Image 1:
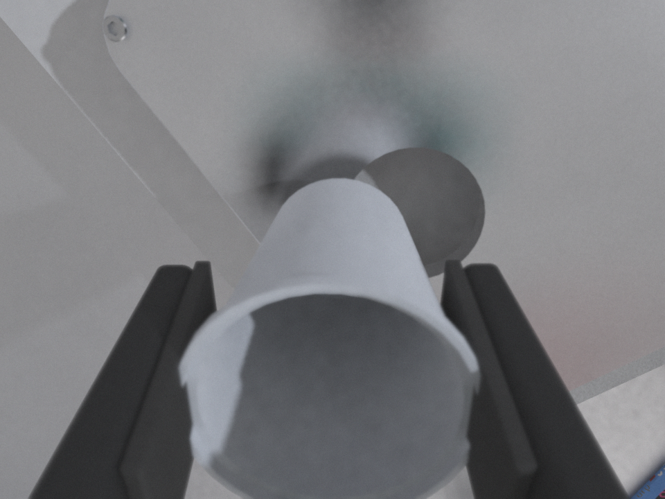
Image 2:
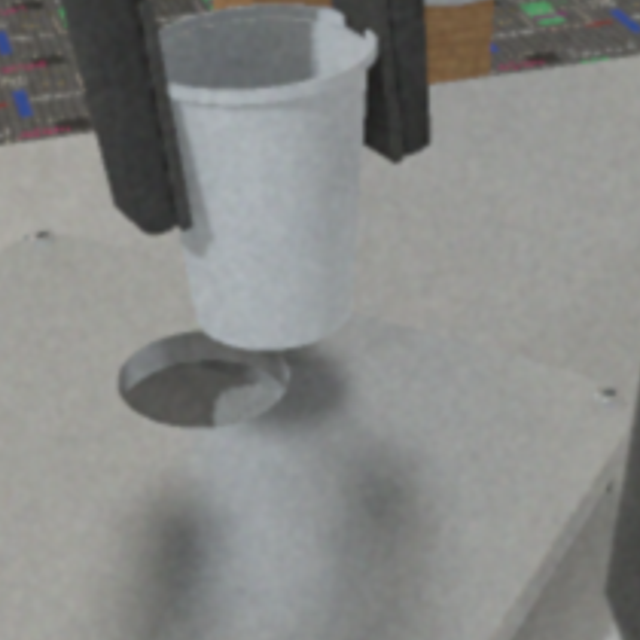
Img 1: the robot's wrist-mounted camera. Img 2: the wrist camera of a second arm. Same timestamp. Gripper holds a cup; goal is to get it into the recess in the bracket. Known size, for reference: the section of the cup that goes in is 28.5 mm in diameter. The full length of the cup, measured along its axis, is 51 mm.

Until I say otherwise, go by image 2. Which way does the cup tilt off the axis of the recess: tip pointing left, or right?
right

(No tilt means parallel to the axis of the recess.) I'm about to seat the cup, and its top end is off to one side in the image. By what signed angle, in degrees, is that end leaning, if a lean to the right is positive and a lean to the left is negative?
-2°

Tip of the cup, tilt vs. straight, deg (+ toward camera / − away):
2°

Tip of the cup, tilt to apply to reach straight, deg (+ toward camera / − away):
-2°

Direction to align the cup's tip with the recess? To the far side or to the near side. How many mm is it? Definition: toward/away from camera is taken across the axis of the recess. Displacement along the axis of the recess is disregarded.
near side, 9 mm

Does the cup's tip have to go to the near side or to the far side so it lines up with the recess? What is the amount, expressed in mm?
near side, 9 mm
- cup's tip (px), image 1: (339, 242)
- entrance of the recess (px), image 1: (413, 217)
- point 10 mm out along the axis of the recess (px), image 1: (416, 234)
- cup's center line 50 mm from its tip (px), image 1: (329, 414)
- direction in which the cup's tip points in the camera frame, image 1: [0.03, -0.46, 0.89]
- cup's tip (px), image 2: (274, 308)
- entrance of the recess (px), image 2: (203, 377)
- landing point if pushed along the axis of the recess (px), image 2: (275, 347)
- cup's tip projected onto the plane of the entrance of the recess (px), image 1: (341, 227)

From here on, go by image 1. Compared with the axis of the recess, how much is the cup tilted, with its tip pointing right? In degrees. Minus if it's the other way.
-1

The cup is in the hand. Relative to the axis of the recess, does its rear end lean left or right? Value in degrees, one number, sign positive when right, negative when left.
+1
